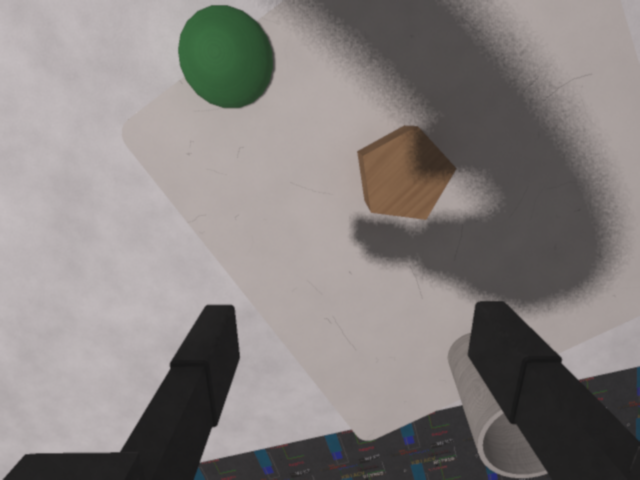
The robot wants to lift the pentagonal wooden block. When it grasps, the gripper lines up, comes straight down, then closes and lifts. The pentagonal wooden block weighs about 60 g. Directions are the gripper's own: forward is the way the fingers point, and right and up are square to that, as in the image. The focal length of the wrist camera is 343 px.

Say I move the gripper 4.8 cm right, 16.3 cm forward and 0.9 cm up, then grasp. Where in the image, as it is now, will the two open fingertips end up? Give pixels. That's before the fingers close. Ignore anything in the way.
(349, 195) and (447, 194)

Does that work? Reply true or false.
true
